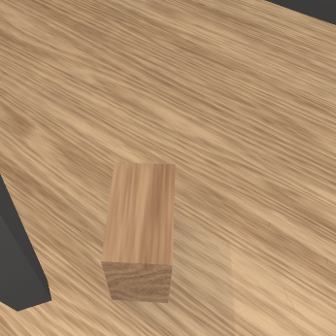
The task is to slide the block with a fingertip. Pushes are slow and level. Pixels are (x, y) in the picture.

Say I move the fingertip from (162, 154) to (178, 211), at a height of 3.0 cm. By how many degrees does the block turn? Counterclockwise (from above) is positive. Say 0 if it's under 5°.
-25
